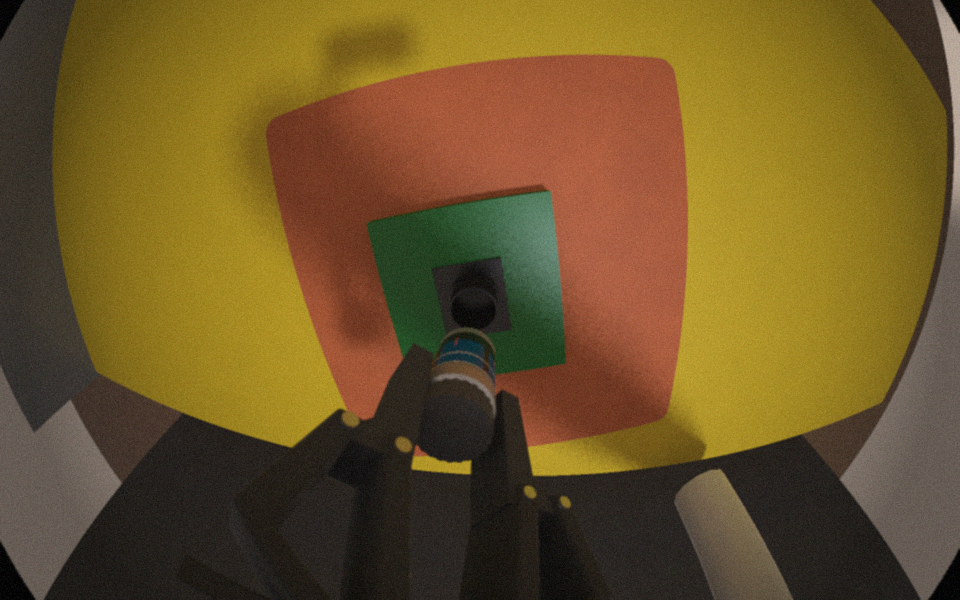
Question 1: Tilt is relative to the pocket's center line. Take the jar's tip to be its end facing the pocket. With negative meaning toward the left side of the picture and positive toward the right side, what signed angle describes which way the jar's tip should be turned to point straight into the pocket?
-3°
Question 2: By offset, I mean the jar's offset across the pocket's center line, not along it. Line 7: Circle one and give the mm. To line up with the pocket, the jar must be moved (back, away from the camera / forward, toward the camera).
Back, away from the camera, 3.3 mm
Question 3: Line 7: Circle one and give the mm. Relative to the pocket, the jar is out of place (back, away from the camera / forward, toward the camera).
Forward, toward the camera, 3.3 mm
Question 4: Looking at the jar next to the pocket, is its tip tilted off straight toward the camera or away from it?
Its tip is tilted off away from the camera.
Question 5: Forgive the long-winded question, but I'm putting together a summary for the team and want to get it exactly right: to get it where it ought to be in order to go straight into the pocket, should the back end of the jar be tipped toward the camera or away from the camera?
Away
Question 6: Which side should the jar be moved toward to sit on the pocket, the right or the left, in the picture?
right
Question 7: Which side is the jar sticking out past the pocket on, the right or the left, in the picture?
left
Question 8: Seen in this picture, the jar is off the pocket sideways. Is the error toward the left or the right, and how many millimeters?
Toward the left, 2.1 mm
